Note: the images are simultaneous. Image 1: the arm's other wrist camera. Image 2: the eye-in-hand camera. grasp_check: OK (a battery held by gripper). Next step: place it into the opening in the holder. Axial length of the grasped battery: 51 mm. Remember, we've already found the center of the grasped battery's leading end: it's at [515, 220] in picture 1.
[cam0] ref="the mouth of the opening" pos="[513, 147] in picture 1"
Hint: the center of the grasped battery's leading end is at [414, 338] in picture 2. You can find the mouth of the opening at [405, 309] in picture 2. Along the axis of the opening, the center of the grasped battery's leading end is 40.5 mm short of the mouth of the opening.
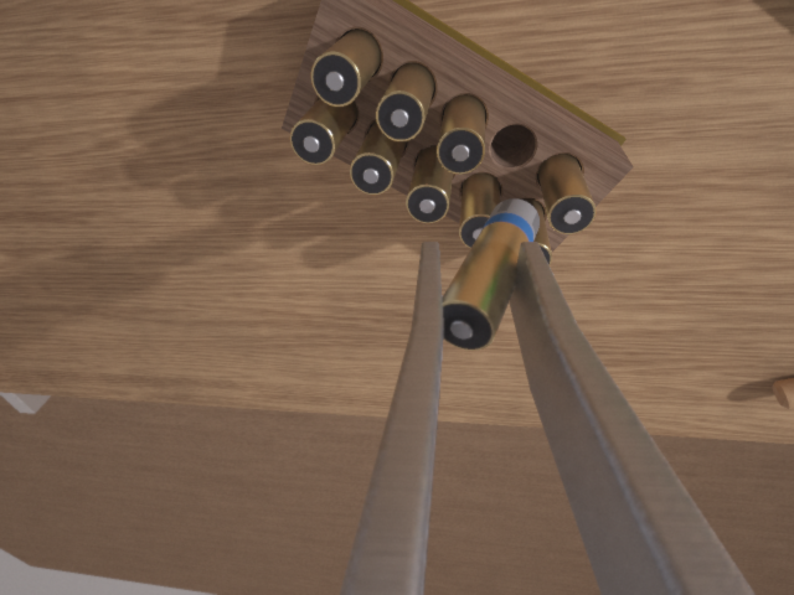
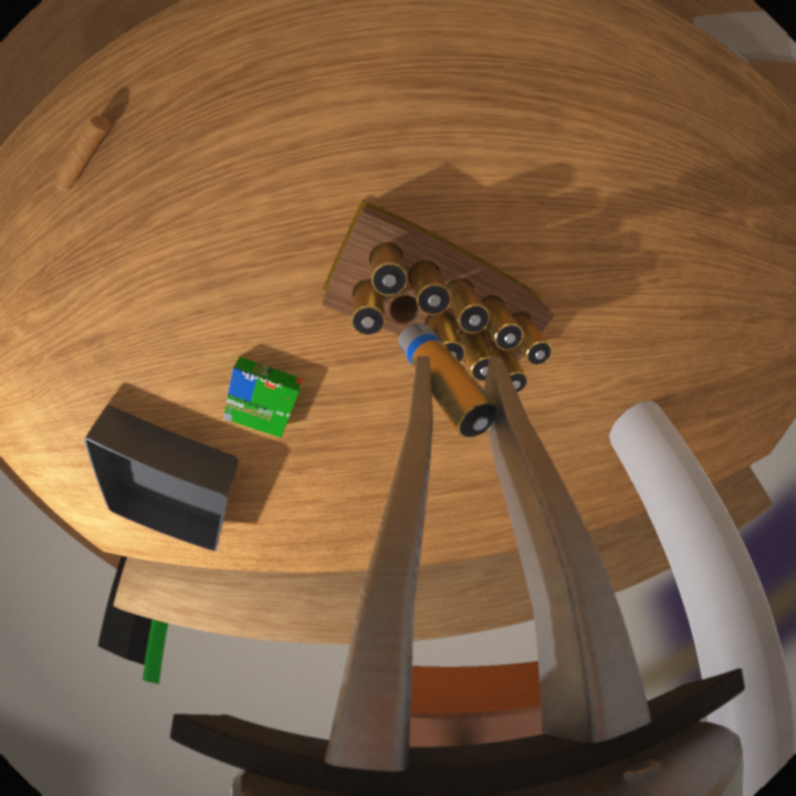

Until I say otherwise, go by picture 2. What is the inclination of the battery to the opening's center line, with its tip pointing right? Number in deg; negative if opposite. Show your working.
Tip at [414, 338]
50 mm back along its center line: [479, 421]
If it were straight, that would be at [433, 428]
The difference has a component of 47.0 px right
At about 3.45 px/mm, that's 47.0 / 3.45 = 13.6 mm
Its tail end leans asin(13.6 / 50) = 16° that way, so its tip points left
Final answer: -16
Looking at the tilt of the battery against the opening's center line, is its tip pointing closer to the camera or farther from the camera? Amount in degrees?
closer, 3°
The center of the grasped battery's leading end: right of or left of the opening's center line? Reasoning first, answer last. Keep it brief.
Tip at [414, 338], opening at [405, 309]
Gap along the axis ≈ 40.5 mm
Pushed straight in, it lands at [406, 298]
Its miss has a component of 3.0 px right
Scale that way ≈ 1.97 px/mm
Offset = 3.0 / 1.97 = 1.5 mm
Final answer: right
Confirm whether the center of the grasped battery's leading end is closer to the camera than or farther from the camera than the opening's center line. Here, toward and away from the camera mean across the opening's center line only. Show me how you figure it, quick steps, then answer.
Picture 2: tip at [414, 338], opening at [405, 309]
Picture 1: tip at [515, 220], opening at [513, 147]
Let g be the gap along the axis, d the offset away from picture 2's camera, and s the offset to the right in picture 2
s ≈ 1.5 mm
In picture 2 it looks 12.1 mm out along the axis: 0.44 g + 0.9 d - 0.01 s = 12.1
In picture 1 it looks 20.6 mm out along the axis: 0.37 g - 0.92 d - 0.09 s = 20.6
Solving: g = 40.4 mm, d = -6.3 mm
Final answer: closer
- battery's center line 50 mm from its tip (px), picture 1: [462, 327]
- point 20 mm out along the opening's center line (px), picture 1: [516, 171]
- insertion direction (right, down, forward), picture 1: [0.15, -0.64, 0.75]
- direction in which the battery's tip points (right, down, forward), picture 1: [0.42, -0.59, 0.69]
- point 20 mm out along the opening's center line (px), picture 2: [409, 327]
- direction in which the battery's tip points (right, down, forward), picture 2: [-0.34, -0.61, 0.71]
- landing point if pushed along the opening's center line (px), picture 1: [509, 164]
